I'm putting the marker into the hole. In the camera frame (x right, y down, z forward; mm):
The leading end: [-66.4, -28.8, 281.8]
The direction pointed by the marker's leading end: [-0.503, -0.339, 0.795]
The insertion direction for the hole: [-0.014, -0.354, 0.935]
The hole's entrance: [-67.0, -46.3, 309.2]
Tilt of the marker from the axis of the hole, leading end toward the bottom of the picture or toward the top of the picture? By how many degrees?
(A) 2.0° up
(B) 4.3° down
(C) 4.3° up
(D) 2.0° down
A
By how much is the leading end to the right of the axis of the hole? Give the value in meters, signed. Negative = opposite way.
0.0002
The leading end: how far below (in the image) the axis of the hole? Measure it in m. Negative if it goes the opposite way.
0.0066
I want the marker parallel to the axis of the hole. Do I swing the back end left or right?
left
